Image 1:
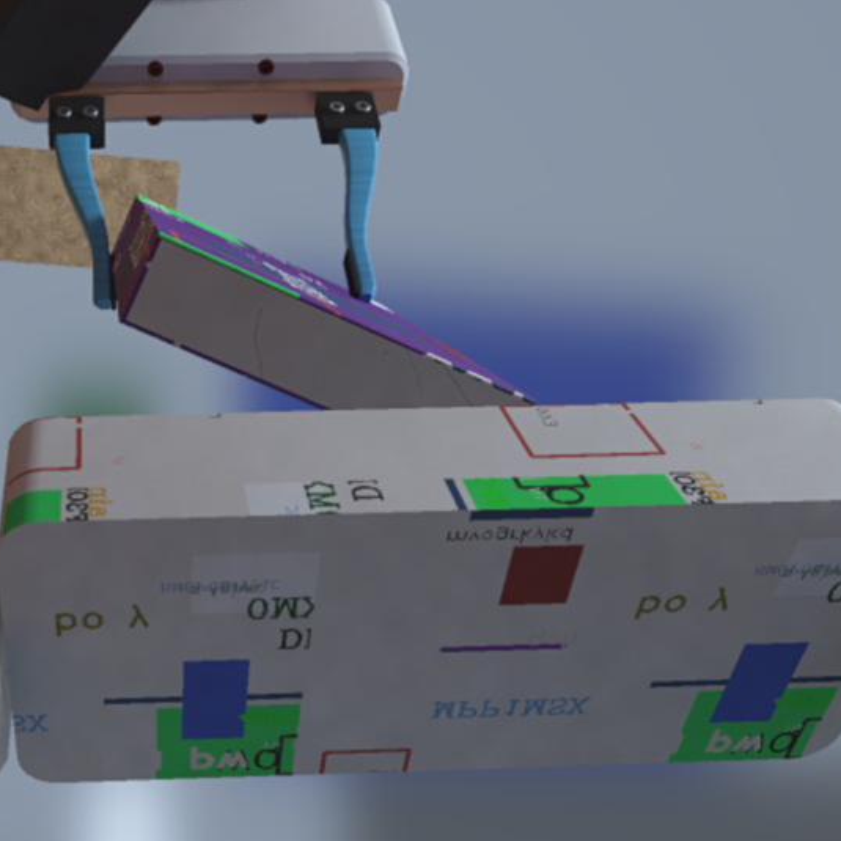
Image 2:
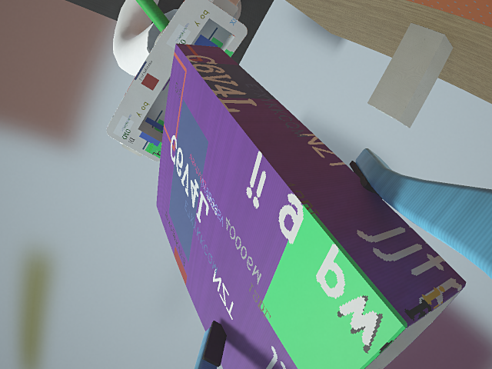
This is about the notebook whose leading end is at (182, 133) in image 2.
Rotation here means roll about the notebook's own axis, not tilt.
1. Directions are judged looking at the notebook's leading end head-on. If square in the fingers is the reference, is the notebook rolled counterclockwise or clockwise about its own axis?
Clockwise
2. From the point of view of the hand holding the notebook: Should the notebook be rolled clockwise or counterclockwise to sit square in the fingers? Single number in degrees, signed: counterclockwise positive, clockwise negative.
-25
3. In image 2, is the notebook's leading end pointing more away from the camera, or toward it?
Away
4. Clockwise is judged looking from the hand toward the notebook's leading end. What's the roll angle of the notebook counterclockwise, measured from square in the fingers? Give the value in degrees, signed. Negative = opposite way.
25
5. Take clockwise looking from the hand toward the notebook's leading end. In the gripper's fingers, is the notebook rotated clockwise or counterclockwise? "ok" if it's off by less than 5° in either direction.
Counterclockwise
